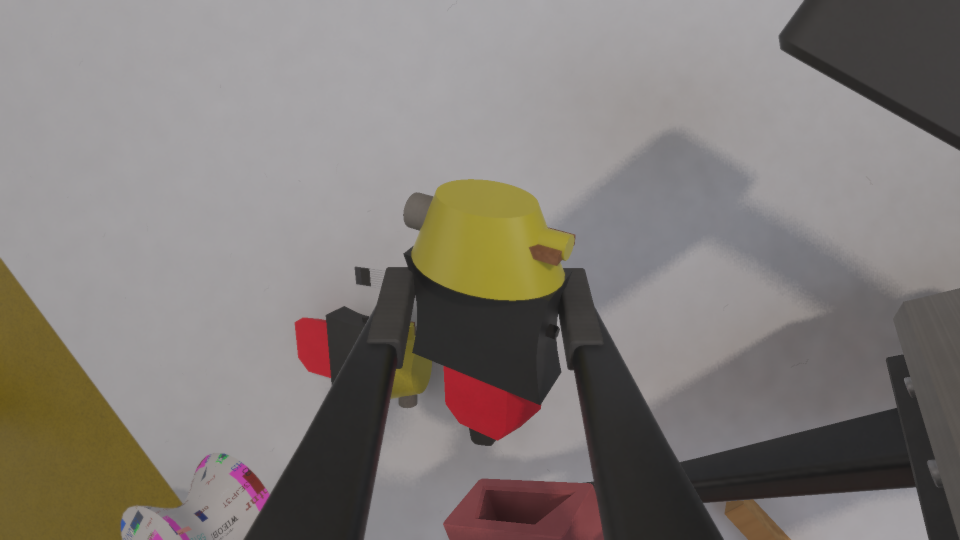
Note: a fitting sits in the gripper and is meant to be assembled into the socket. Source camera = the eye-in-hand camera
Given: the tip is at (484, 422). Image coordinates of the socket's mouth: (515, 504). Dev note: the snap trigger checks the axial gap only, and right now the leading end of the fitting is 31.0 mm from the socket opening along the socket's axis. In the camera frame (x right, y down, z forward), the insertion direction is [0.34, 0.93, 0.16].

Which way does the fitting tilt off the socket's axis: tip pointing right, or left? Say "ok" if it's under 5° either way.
Left
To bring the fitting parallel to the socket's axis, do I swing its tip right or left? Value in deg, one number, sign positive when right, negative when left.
14
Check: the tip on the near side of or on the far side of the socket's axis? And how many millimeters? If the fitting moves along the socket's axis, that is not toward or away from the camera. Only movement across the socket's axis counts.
Near side, 1.3 mm
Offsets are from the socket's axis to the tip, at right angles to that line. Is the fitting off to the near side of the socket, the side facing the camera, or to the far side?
near
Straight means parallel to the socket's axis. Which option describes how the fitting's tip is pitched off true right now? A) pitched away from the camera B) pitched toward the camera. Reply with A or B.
A
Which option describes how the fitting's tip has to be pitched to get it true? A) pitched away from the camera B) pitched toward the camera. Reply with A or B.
B
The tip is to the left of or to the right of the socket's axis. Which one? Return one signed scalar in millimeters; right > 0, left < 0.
0.1
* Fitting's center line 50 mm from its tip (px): (485, 297)
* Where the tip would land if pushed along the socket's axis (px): (516, 506)
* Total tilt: 31°
